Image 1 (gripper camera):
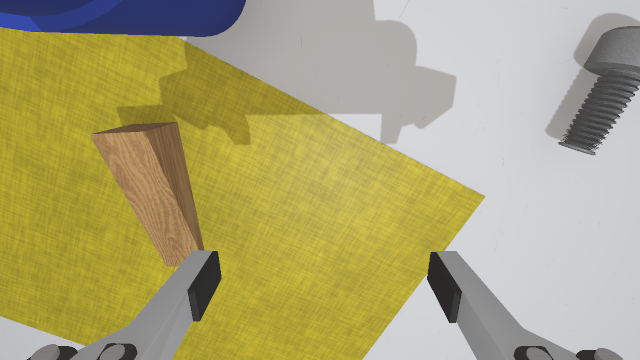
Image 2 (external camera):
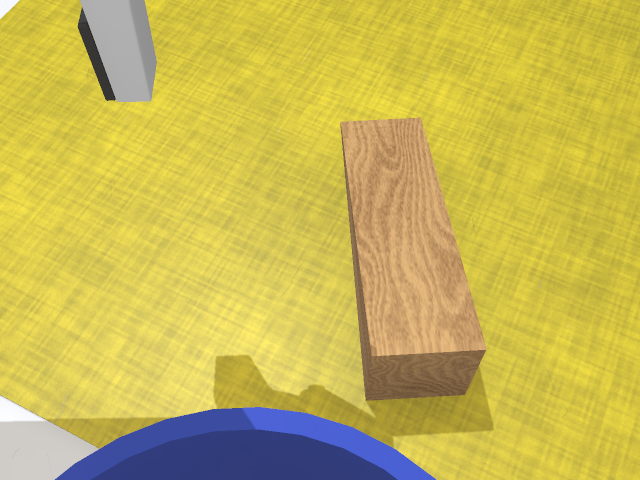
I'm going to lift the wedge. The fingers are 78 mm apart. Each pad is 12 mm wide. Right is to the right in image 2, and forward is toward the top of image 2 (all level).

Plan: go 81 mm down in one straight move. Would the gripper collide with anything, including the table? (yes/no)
no
